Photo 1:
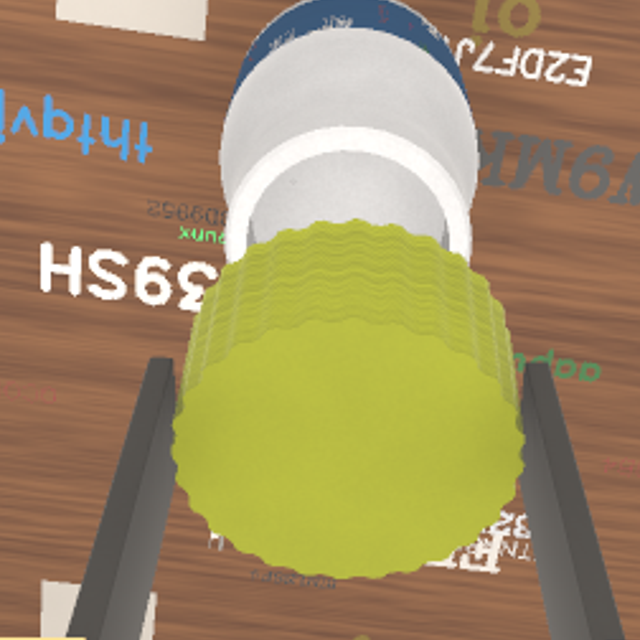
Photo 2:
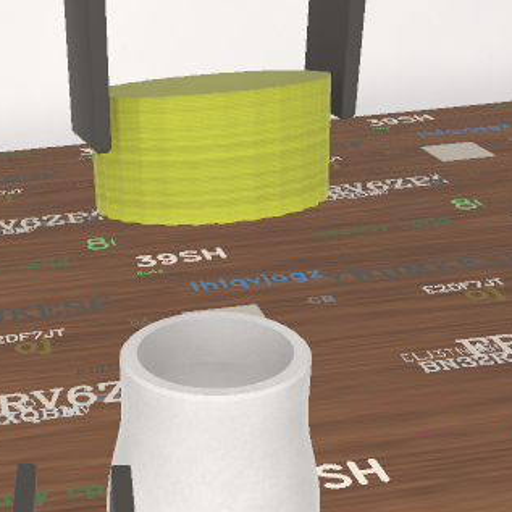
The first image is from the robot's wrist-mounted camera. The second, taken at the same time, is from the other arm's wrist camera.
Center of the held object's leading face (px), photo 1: (350, 355)
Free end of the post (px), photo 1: (348, 247)
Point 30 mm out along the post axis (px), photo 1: (346, 324)
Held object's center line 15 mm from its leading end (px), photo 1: (348, 417)
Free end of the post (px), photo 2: (214, 350)
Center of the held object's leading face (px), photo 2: (210, 200)
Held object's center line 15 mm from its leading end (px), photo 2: (208, 129)
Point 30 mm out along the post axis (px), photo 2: (216, 230)
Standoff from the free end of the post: 36.3 mm
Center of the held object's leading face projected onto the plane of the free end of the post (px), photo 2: (208, 347)
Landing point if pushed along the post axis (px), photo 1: (351, 257)

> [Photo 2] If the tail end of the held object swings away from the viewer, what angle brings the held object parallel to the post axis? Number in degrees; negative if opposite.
-8.0

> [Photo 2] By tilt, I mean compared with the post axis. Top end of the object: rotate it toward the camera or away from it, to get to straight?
Toward

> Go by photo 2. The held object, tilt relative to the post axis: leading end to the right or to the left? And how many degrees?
2.4° right

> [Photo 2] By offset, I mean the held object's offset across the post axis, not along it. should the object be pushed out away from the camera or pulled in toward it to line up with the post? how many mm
pulled in toward the camera, 1.7 mm

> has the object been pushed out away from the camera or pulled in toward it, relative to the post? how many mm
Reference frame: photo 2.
pushed out away from the camera, 1.7 mm

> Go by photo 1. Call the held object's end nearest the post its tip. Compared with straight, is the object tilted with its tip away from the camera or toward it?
It's tilted with its tip toward the camera.

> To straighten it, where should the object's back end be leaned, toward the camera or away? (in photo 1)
It should be leaned toward the camera.
